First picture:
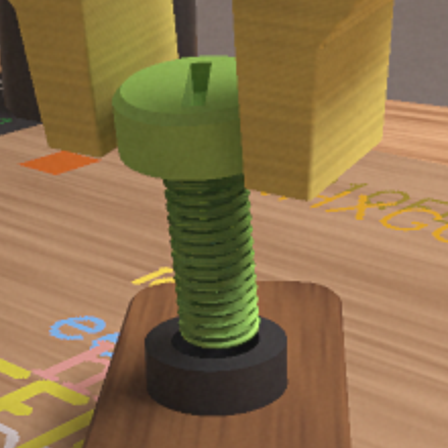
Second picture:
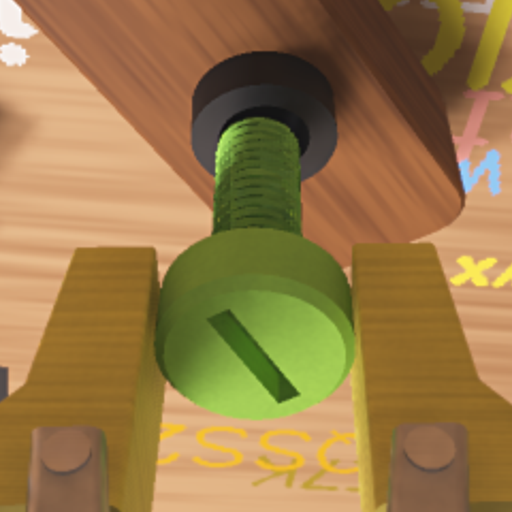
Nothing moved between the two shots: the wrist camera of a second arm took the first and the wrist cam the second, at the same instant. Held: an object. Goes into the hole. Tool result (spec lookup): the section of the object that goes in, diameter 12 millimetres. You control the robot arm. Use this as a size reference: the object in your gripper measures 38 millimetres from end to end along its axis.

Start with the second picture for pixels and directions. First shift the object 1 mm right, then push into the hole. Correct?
No. Swing the object's back end 8° away from the camera, pivoting on its tip. Then make that move, and push it straight in.
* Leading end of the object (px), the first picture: (219, 328)
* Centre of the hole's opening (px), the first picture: (215, 339)
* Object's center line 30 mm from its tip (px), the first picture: (202, 140)
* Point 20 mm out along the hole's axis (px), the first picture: (211, 211)
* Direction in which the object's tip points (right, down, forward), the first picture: [0.08, 0.86, 0.50]
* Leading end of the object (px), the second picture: (258, 149)
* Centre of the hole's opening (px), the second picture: (264, 139)
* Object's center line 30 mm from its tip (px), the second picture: (255, 304)
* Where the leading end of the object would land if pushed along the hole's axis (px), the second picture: (258, 139)
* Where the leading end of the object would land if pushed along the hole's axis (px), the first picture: (220, 340)
